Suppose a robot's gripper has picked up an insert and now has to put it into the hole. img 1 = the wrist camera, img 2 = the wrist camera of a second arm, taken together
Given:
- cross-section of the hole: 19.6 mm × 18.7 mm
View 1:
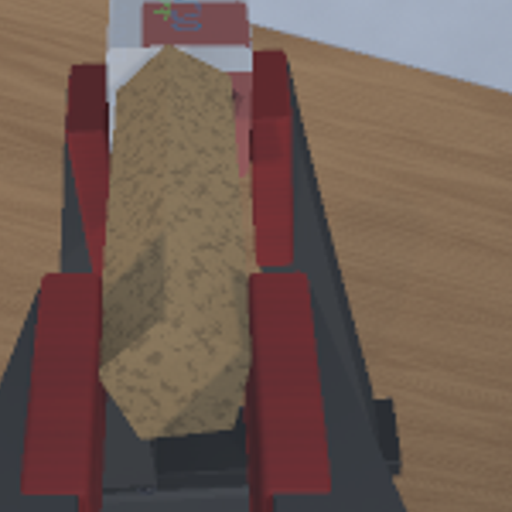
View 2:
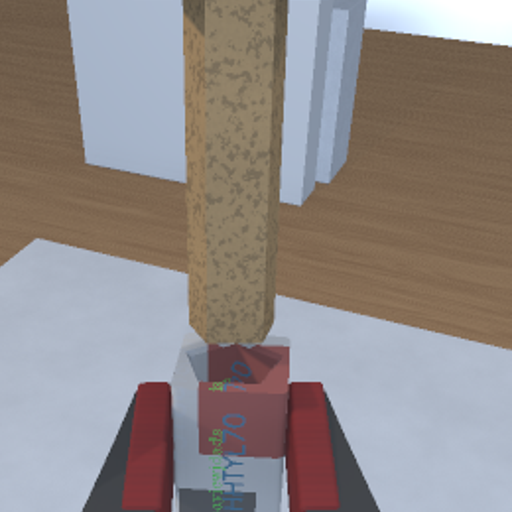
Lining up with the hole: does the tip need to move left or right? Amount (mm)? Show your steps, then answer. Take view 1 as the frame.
Tip at (176, 101), hole at (179, 115)
Gap along the axis ≈ 5.0 mm
Pushed straight in, it lands at (175, 85)
Its miss has a component of 3.5 px left
Scale that way ≈ 5.84 px/mm
Offset = 3.5 / 5.84 = 0.6 mm
Final answer: 0.6 mm right

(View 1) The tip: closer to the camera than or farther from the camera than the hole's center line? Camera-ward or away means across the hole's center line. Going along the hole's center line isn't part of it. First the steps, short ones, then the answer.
View 1: tip at (176, 101), hole at (179, 115)
View 2: tip at (232, 328), hole at (233, 361)
Let g be the gap along the axis, d the offset away from view 1's camera, and s the offset to the right in view 1
s ≈ -0.6 mm
In view 1 it looks -2.3 mm out along the axis: 0.51 g + 0.86 d = -2.3
In view 2 it looks 7.1 mm out along the axis: 0.88 g - 0.48 d - 0.03 s = 7.1
Solving: g = 5.0 mm, d = -5.6 mm
Final answer: closer

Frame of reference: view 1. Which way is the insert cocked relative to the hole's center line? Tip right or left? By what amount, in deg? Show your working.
Tip at (176, 101)
50 mm back along its center line: (177, 265)
If it were straight, that would be at (178, 286)
The difference has a component of 1.5 px left
At about 7.22 px/mm, that's 1.5 / 7.22 = 0.2 mm
Its tail end leans asin(0.2 / 50) = 0° that way
Final answer: 0 deg

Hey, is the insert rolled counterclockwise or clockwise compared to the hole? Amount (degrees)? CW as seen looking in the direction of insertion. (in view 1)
8 deg counterclockwise

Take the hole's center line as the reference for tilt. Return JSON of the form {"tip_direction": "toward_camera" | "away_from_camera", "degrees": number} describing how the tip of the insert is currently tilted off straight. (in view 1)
{"tip_direction": "away_from_camera", "degrees": 4}
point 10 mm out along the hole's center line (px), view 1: (180, 146)
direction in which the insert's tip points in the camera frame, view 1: [0.00, -0.66, 0.76]
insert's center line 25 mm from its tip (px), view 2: (234, 213)
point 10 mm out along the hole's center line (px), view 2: (233, 319)
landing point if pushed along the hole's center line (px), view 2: (232, 348)

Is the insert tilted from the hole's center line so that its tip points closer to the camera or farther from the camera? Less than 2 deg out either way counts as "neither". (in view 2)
closer

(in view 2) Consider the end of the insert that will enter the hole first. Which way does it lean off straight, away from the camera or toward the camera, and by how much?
Toward the camera, 4°
